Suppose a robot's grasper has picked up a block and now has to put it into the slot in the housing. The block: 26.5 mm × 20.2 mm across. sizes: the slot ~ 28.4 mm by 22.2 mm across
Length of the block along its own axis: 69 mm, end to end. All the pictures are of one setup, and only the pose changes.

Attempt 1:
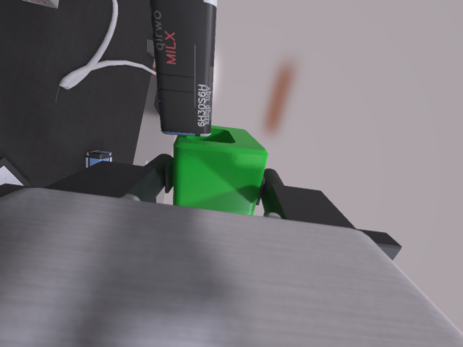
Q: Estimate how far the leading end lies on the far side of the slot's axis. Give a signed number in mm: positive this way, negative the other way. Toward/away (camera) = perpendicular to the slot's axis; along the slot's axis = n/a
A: -1.7
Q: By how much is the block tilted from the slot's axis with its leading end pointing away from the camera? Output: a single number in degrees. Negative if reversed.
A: 2
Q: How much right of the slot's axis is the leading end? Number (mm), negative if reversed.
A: -10.4
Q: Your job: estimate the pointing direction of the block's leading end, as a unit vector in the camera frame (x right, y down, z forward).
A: [-0.10, 0.88, 0.47]
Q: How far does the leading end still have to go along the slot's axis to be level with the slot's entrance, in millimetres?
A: 1.9 mm

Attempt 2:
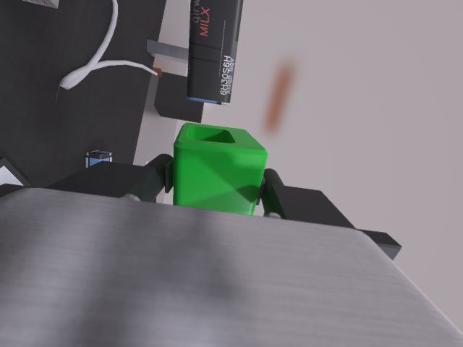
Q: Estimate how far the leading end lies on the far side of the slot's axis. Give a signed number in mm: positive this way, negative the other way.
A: 12.0
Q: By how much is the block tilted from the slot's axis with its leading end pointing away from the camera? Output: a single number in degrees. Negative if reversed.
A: -2
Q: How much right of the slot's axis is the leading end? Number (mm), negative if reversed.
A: -2.3
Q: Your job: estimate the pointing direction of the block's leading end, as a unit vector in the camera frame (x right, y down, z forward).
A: [-0.14, 0.91, 0.38]
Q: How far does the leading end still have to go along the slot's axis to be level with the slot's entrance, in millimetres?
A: 13.5 mm

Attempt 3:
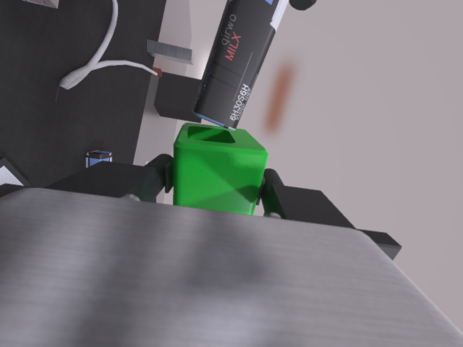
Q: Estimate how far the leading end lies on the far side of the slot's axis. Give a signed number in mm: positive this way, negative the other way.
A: 3.5
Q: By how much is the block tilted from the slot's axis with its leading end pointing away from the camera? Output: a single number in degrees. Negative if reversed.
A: -5
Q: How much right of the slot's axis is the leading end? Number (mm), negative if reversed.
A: 0.1
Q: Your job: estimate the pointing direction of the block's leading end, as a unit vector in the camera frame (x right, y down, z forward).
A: [-0.38, 0.88, 0.29]
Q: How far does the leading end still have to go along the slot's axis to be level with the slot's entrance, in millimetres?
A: 5.9 mm

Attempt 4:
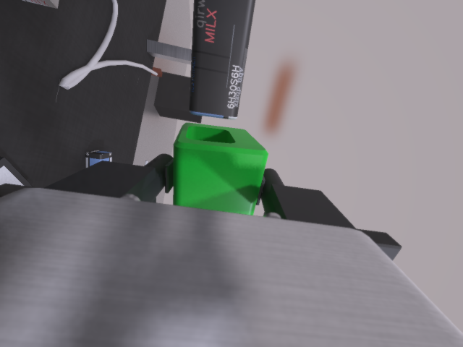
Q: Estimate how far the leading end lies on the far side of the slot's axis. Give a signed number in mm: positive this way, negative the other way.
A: 0.0
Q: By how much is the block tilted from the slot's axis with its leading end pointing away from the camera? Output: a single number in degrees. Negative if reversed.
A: 0
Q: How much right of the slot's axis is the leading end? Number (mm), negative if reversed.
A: 0.0
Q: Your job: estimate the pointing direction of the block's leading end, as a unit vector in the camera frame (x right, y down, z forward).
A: [-0.15, 0.90, 0.42]
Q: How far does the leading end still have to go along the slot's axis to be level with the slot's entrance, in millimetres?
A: 9.7 mm

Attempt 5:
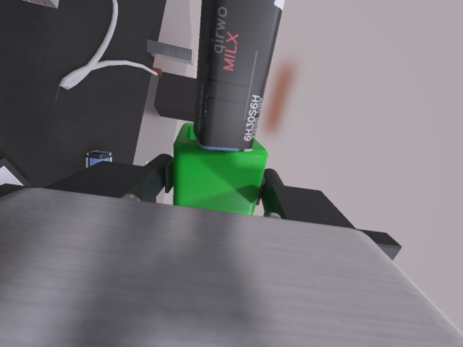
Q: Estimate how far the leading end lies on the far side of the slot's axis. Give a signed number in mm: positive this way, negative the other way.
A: -15.1
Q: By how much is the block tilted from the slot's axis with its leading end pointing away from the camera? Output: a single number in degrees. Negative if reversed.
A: 0
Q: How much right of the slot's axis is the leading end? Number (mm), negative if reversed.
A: 4.7
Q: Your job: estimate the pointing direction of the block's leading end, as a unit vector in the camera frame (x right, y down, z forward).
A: [-0.16, 0.89, 0.42]
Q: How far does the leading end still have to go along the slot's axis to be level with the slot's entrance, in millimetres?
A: 1.1 mm

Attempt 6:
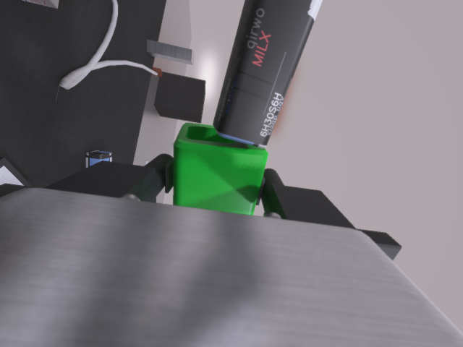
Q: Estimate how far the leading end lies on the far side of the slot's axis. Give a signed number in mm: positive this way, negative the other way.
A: -11.5
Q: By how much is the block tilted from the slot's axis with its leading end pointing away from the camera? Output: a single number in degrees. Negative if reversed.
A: -4
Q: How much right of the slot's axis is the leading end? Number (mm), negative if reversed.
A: 12.1
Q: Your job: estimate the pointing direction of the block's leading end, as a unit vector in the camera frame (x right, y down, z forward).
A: [-0.29, 0.89, 0.34]
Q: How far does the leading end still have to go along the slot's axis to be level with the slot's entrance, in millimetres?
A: 3.4 mm

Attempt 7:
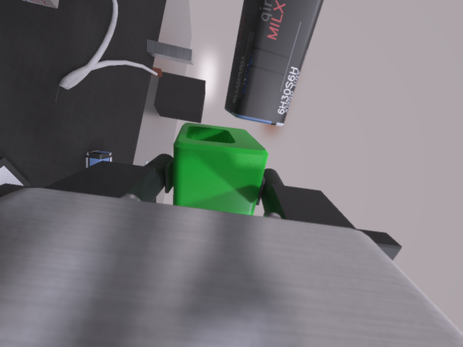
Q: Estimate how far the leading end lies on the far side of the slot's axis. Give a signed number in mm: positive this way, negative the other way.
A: -8.1
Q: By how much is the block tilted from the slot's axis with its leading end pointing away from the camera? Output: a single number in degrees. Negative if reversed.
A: -1
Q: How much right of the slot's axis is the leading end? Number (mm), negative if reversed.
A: 17.5
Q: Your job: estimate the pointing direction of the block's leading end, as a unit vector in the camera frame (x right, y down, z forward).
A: [-0.20, 0.89, 0.41]
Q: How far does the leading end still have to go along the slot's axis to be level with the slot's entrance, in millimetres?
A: 11.5 mm
